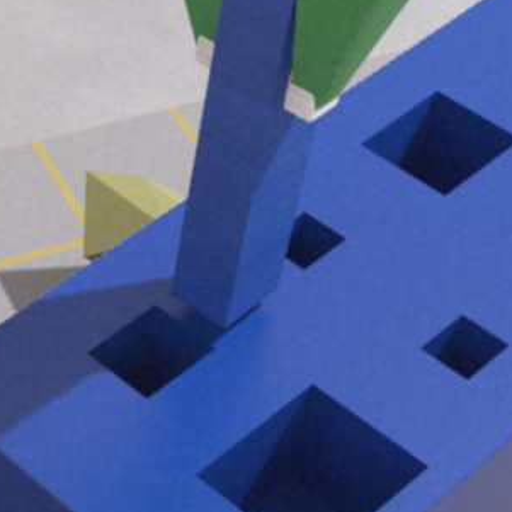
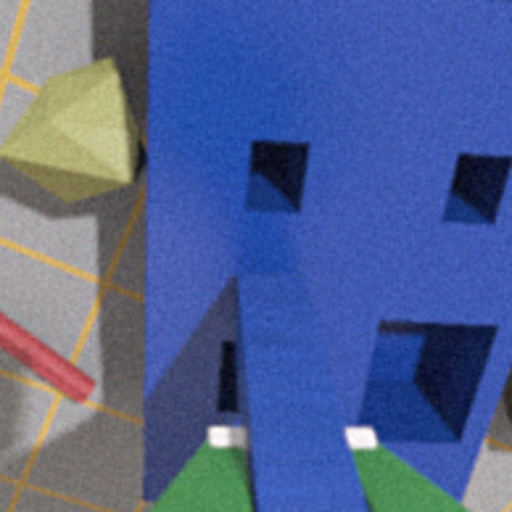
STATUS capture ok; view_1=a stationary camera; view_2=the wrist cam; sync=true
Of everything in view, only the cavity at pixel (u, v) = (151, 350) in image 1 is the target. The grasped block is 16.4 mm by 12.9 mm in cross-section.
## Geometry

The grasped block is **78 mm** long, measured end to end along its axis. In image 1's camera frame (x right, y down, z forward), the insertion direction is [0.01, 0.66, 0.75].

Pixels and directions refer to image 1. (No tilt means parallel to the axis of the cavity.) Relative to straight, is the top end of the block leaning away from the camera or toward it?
It leans 4 degrees away from the camera.
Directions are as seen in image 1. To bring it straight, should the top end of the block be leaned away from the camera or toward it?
Lean it 4 degrees toward the camera.
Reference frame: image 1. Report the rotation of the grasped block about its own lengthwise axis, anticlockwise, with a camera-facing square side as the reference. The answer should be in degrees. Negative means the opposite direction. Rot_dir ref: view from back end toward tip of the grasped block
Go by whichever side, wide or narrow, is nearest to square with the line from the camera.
-30
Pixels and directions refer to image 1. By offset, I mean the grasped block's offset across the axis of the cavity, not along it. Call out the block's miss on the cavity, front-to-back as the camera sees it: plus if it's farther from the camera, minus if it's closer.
+15 mm
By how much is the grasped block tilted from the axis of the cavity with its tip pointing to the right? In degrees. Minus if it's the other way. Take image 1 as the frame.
-1
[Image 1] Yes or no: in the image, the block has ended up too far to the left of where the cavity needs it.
No
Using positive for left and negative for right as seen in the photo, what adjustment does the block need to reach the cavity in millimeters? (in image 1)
+11 mm
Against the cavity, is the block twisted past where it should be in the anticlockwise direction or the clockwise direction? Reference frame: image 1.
anticlockwise
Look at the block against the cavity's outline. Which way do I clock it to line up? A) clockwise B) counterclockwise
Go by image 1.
A
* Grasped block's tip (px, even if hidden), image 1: (223, 293)
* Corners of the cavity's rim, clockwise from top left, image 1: (86, 353), (155, 304), (216, 348), (147, 399)
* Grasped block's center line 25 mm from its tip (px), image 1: (245, 189)
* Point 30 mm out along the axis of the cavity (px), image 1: (169, 234)
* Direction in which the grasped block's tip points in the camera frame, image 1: [-0.02, 0.71, 0.70]
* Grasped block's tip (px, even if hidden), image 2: (268, 311)
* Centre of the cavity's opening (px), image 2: (253, 378)
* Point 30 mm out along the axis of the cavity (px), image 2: (264, 463)
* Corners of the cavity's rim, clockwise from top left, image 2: (222, 340), (293, 343), (282, 414), (216, 412)
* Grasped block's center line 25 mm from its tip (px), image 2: (277, 369)
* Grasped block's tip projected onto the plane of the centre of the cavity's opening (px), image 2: (267, 303)
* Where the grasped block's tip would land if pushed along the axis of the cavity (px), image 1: (221, 305)
